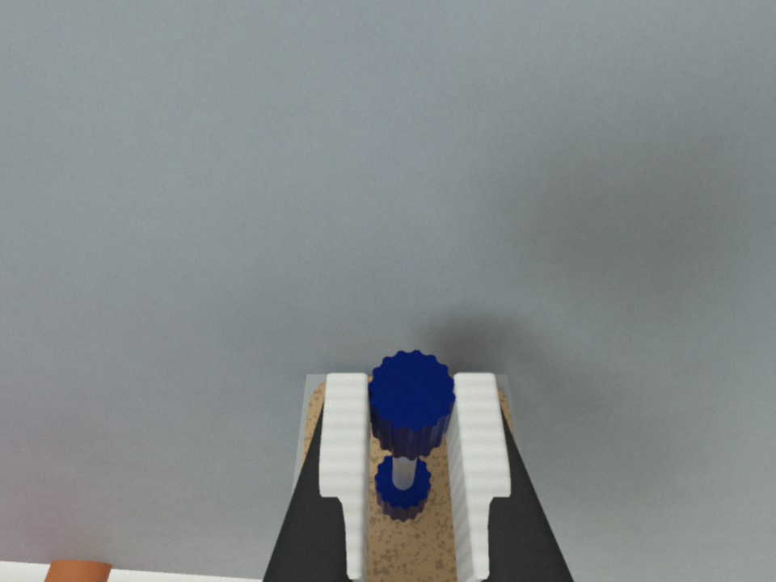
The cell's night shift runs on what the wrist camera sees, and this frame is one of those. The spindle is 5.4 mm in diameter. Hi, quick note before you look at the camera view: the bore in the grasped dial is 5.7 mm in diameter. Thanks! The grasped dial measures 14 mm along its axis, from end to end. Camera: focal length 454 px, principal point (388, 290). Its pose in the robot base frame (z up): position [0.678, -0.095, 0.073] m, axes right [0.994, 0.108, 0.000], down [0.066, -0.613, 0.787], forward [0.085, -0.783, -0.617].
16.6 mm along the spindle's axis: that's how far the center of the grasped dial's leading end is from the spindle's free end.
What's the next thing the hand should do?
It's lined up and straight, so guide it straight on.
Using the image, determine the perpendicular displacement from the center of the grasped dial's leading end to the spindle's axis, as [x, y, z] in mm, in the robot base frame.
[-0.1, 0.0, -0.1]
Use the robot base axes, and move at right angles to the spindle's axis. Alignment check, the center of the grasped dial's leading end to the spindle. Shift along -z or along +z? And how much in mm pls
0.1 mm -z
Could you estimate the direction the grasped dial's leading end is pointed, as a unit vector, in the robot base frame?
[0.10, -0.99, 0.00]
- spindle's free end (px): (405, 450)
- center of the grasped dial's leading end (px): (408, 421)
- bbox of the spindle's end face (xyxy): [393, 438, 417, 463]
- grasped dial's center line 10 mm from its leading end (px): (410, 399)
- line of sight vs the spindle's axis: 18.8°
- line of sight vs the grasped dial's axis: 22.2°
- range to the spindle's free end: 10.5 cm
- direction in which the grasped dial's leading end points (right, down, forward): [0.00, 0.62, 0.79]
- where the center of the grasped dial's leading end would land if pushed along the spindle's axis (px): (405, 451)
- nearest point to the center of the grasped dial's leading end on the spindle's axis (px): (408, 421)
